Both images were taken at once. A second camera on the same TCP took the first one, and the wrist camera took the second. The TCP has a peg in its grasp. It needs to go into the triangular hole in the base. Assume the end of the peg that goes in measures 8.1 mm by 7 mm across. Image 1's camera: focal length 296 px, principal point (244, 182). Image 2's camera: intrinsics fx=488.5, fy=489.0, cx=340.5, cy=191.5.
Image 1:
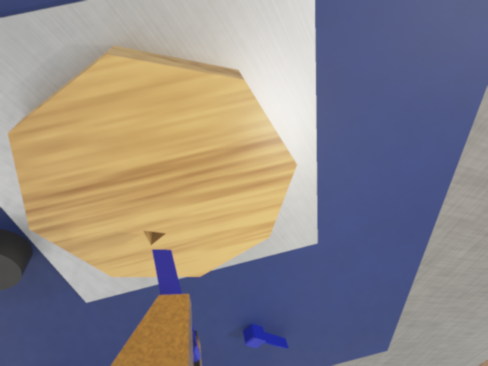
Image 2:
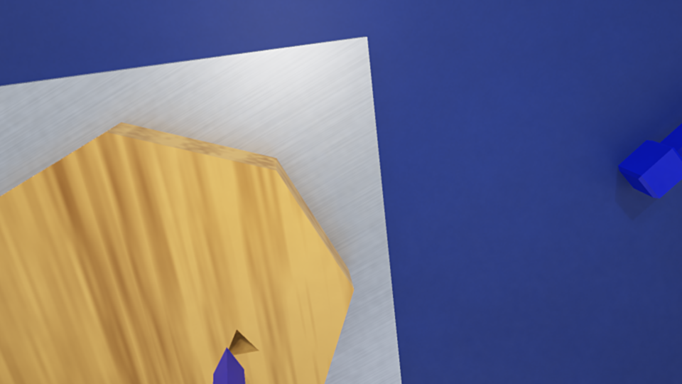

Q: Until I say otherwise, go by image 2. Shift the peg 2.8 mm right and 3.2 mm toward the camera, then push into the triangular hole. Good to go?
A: Not yet. That move goes the wrong way. Tilt the peg's tail end 5° left and 11° away from the camera, pivoting on its leading end. Turn it 6° counterclockwise, as seen from its tail end. Move the peg 2.8 mm right and 3.2 mm away from the camera. Then guide it straight in.
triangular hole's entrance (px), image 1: (153, 236)
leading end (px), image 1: (159, 252)
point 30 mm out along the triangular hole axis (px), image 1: (148, 296)
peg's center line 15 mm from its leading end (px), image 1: (166, 284)
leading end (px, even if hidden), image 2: (228, 362)
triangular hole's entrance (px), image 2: (240, 345)
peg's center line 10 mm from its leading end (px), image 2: (228, 381)
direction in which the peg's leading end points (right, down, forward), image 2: [-0.23, -0.15, 0.96]
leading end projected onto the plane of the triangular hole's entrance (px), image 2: (232, 335)
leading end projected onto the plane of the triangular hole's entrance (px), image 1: (160, 231)
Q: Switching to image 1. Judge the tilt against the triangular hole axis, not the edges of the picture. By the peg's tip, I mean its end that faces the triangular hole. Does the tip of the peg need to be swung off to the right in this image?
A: Yes.
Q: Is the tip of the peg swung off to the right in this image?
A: No.
